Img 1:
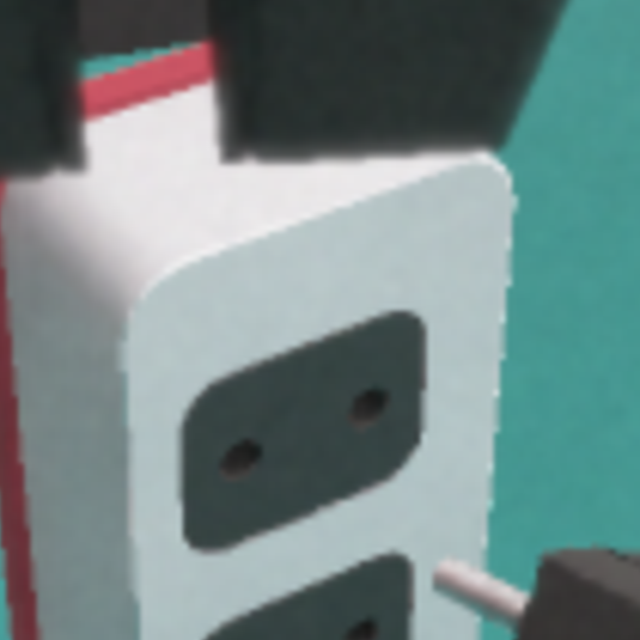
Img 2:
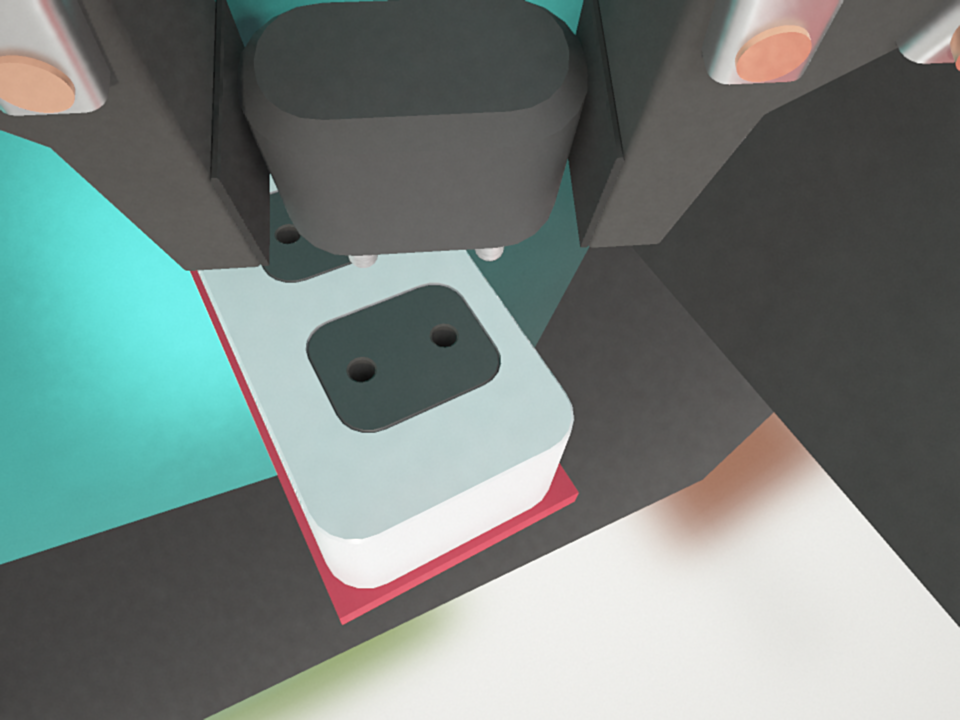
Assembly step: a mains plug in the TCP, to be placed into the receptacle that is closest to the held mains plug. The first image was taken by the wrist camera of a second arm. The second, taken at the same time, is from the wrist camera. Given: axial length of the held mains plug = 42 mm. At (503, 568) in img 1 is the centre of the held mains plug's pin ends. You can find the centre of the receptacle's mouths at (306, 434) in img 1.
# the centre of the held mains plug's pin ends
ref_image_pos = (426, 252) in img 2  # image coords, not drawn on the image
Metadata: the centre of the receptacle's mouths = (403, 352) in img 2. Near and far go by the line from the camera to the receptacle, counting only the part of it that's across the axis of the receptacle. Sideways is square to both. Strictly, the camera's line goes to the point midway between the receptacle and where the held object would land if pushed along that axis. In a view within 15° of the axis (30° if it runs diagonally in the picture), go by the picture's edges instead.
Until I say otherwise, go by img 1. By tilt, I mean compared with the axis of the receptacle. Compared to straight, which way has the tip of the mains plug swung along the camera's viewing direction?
Away from the camera
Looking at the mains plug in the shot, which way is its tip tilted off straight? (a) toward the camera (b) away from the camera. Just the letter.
b
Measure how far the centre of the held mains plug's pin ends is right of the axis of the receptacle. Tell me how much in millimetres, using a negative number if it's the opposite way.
+5
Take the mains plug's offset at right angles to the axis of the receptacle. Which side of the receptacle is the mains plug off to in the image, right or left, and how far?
Right, 5 mm
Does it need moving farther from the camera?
Yes.
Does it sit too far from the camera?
No.
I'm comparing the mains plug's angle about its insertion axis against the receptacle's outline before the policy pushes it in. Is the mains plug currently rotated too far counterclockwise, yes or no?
No.
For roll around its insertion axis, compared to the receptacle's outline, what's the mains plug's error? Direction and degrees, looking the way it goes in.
Clockwise 24°
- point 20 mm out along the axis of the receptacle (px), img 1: (394, 525)
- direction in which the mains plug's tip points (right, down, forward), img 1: [-0.65, -0.33, 0.68]
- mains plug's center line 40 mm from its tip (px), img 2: (414, 71)
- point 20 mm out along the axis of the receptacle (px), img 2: (401, 292)
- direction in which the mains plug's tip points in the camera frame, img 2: [-0.04, 0.29, 0.96]
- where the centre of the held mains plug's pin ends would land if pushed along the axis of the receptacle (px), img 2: (426, 389)
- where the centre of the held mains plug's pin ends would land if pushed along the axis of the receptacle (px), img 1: (306, 371)
